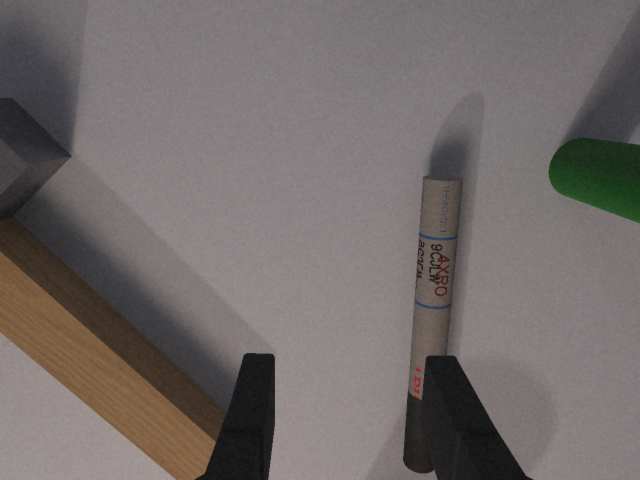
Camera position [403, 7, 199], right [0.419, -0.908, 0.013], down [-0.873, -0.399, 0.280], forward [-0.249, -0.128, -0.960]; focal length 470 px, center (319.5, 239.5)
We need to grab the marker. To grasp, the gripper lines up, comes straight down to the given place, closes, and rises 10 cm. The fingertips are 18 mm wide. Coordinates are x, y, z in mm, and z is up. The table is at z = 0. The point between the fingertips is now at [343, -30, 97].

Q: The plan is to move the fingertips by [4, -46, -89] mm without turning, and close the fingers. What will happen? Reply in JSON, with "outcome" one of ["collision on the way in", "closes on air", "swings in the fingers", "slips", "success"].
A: {"outcome": "success"}

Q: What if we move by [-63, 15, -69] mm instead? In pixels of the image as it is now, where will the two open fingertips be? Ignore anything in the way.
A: [195, 400] and [283, 401]

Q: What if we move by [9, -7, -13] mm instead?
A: [315, 345] and [449, 347]
